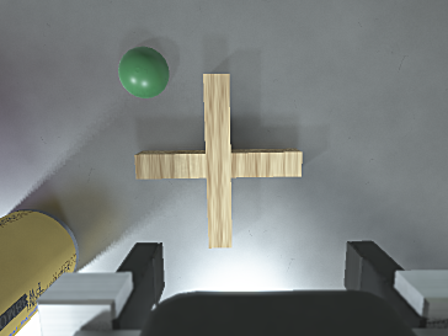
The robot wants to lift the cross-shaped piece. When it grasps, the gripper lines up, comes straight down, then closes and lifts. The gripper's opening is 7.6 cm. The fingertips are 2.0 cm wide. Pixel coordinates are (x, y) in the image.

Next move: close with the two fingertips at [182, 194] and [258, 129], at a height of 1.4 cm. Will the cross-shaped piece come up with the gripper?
Yes.
